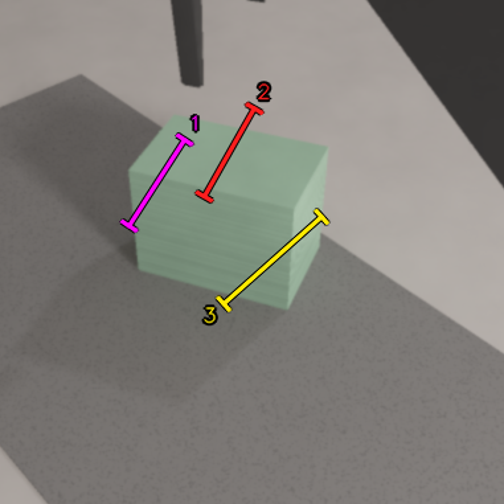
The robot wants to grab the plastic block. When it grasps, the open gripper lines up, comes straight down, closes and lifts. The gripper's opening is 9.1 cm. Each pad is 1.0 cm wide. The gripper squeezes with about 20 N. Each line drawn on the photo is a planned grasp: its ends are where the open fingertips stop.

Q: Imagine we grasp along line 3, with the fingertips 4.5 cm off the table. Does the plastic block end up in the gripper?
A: No.
